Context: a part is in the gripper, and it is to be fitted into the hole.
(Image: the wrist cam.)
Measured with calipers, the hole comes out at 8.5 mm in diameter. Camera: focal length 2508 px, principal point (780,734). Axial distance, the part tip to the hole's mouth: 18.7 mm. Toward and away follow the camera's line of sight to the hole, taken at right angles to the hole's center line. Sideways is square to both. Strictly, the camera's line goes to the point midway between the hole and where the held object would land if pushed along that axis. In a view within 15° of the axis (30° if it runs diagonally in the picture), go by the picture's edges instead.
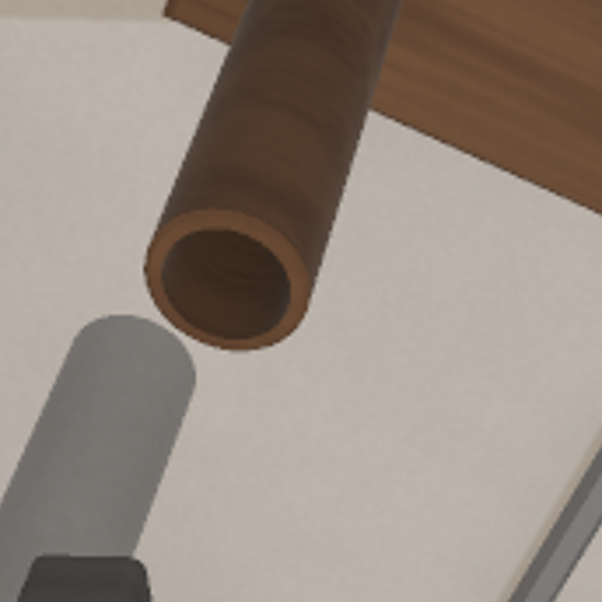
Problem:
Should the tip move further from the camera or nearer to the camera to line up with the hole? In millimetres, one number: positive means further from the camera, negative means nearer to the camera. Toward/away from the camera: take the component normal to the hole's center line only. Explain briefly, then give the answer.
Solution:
Tip at (132,369), hole at (226,285)
Gap along the axis ≈ 18.7 mm
Pushed straight in, it lands at (196,204)
Its miss has a component of 63.9 px nearer to the camera
Scale that way ≈ 12.83 px/mm
Offset = 63.9 / 12.83 = 5.0 mm
So: +5.0
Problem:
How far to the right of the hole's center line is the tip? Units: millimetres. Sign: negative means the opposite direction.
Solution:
-3.5
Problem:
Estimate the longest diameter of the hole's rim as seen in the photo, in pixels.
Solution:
133 px
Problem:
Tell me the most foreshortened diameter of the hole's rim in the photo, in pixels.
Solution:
105 px
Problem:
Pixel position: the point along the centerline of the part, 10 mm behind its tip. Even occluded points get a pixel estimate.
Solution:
(93,465)
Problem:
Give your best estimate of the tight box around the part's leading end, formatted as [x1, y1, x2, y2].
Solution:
[69, 314, 195, 422]
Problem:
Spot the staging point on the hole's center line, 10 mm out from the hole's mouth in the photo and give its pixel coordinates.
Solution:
(195,371)
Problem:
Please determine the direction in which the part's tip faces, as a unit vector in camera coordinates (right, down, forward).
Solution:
[0.02, -0.64, 0.77]
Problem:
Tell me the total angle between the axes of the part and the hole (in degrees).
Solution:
2°
